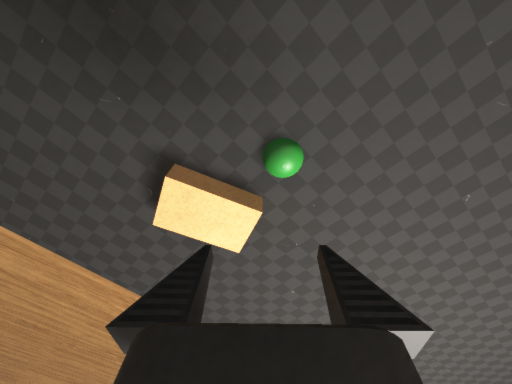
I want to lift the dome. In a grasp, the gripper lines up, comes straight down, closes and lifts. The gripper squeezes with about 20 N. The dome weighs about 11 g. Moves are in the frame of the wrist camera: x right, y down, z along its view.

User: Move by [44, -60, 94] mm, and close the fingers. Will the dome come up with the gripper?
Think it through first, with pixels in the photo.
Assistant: Open fingertips: [273, 168] and [336, 167]
Their height above the table: 9 mm
Way in: a finger hits the dome at [274, 167].
Answer: No.
